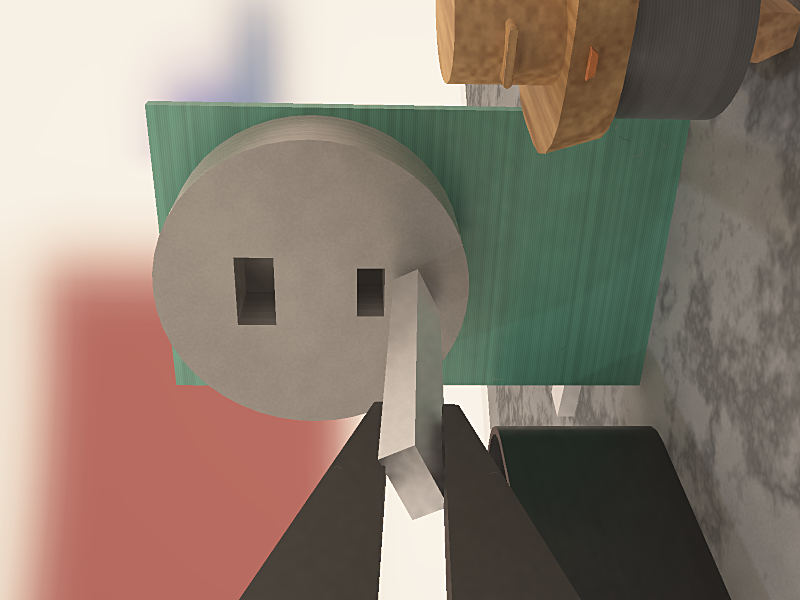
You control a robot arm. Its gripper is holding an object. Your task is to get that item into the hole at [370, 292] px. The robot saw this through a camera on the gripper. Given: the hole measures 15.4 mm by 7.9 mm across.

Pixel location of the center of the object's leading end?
(417, 296)

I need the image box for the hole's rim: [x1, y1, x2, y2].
[356, 268, 385, 316]

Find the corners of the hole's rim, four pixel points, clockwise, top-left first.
(357, 268), (385, 268), (384, 316), (356, 316)

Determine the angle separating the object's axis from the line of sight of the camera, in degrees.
23

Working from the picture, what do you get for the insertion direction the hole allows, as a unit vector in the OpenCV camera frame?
[-0.04, -0.47, 0.88]

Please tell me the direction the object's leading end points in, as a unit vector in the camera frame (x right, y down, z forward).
[0.03, -0.39, 0.92]

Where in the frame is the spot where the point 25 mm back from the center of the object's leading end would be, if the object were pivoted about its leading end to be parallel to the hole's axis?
(422, 342)

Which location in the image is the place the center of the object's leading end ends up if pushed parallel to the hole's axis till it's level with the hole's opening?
(416, 291)

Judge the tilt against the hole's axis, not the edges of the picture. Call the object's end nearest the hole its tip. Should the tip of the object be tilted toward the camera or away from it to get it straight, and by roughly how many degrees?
Toward the camera, 5°

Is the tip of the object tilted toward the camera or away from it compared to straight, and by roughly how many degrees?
Away from the camera, 5°

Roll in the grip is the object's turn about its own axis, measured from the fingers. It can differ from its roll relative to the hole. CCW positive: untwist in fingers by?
-27°

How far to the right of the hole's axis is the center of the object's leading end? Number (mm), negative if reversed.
13

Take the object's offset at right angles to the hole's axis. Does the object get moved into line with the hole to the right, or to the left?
left

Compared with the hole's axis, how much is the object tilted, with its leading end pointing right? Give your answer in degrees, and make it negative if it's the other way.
4

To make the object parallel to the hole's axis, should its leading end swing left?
Yes

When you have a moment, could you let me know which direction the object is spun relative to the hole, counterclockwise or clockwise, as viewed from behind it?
Counterclockwise

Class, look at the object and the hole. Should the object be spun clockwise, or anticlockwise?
clockwise
